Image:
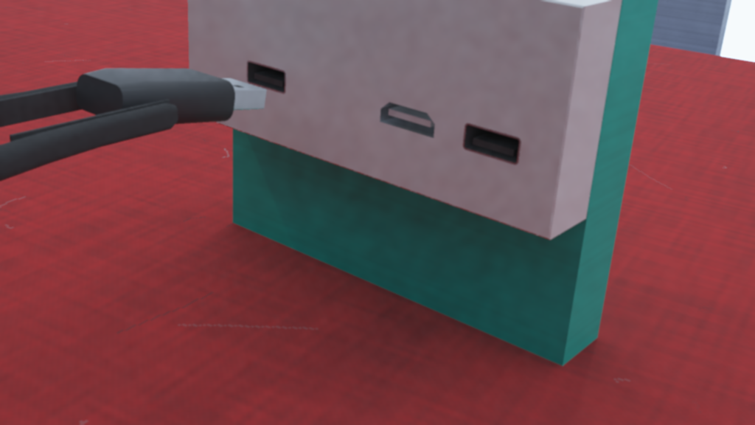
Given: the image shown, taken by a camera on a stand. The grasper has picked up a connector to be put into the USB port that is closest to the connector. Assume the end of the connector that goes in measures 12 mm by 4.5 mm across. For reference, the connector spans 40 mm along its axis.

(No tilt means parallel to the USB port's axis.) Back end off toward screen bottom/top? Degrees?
Toward screen top, 8°
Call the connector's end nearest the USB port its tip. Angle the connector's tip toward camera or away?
toward
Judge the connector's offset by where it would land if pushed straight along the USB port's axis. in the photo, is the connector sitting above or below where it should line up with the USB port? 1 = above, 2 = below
2
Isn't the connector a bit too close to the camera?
Yes
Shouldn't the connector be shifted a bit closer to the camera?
No
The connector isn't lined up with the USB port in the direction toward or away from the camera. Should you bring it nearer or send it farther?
Farther
